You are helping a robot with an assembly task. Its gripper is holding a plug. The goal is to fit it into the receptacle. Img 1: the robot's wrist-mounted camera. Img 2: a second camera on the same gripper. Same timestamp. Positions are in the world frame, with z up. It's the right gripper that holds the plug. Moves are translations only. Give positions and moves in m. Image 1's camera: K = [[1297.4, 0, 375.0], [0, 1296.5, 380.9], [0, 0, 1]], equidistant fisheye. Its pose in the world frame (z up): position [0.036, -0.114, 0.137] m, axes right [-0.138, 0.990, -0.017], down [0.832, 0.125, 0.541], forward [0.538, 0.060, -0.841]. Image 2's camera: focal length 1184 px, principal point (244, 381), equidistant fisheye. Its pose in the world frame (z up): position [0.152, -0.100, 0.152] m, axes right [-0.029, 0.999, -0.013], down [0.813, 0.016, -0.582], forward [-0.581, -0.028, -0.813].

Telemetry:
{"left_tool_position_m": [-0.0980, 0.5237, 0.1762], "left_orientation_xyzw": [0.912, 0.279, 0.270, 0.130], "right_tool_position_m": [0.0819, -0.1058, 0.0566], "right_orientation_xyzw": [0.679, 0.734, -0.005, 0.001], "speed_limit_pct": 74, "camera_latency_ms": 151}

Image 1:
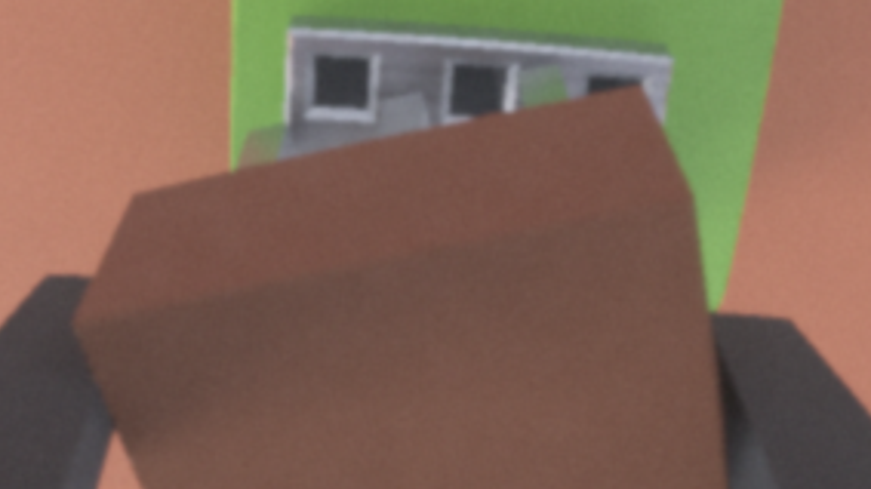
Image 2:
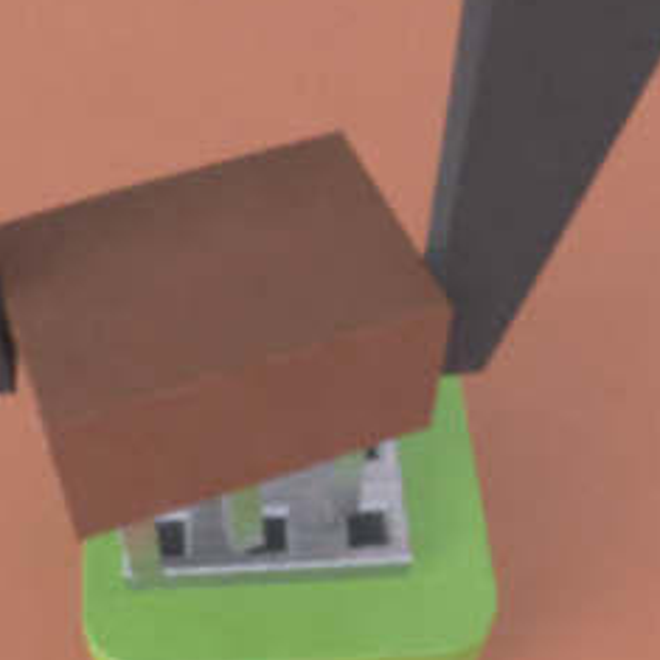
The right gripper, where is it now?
[0.0819, -0.1058, 0.0566]
